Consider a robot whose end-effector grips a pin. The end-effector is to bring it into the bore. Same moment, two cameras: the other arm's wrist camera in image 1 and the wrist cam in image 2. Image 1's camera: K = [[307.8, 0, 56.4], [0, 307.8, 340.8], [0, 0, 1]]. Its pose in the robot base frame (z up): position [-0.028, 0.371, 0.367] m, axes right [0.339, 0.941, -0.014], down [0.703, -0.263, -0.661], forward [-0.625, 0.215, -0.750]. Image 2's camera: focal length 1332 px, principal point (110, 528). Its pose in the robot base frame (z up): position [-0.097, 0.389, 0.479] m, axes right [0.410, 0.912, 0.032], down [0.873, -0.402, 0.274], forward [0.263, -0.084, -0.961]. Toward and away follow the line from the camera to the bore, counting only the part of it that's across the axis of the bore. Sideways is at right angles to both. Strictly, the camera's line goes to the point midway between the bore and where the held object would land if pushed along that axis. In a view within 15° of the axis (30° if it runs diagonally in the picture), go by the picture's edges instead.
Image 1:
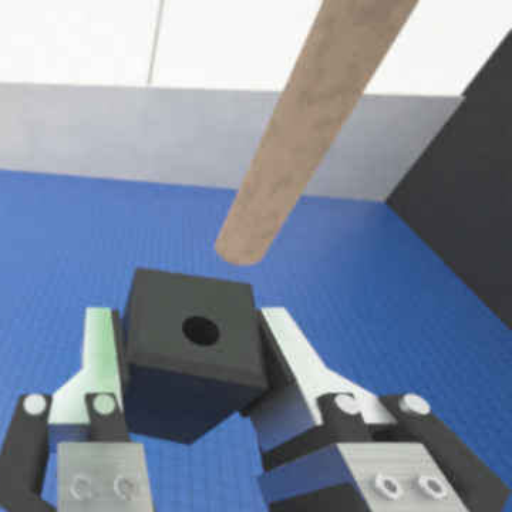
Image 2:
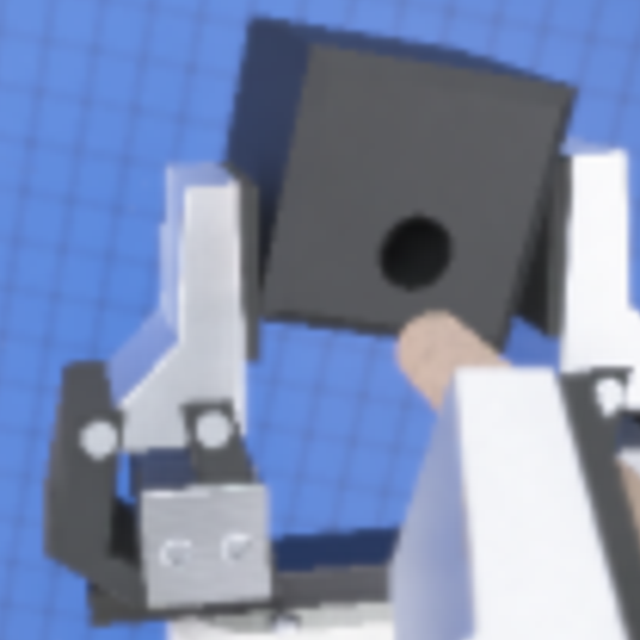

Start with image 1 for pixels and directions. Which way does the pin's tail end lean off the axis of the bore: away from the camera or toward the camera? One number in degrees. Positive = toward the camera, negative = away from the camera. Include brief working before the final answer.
Tip at (235, 254)
20 mm back along its center line: (305, 121)
If it were straight, that would be at (315, 125)
The difference has a component of 2.6 px away from the camera
At about 3.75 px/mm, that's 2.6 / 3.75 = 0.7 mm
Its tail end leans asin(0.7 / 20) = 2° that way, so its tip points toward the camera
=> -2

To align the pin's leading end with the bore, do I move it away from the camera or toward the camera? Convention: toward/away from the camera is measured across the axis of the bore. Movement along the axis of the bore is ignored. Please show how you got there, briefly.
Image 1: tip at (235, 254), bore at (200, 330)
Image 2: tip at (430, 347), bore at (415, 253)
Let g be the gap along the axis, d the offset away from image 1's camera, and s the offset to the right in image 1
s ≈ -2.3 mm
In image 1 it looks 14.1 mm out along the axis: 0.66 g + 0.75 d + 0.01 s = 14.1
In image 2 it looks 6.1 mm across the axis (down is positive): -0.99 d - 0.11 s = 6.1
Solving: g = 28.1 mm, d = -5.9 mm
=> away

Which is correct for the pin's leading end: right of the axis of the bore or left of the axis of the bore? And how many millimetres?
2.3 mm left
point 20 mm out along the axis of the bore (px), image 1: (238, 274)
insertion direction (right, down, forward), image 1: [0.01, 0.54, 0.84]
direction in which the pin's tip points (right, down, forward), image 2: [-0.01, -0.36, 0.93]
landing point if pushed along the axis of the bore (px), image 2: (372, 282)
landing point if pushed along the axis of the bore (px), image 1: (182, 341)

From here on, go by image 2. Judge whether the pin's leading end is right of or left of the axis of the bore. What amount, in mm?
5.2 mm left
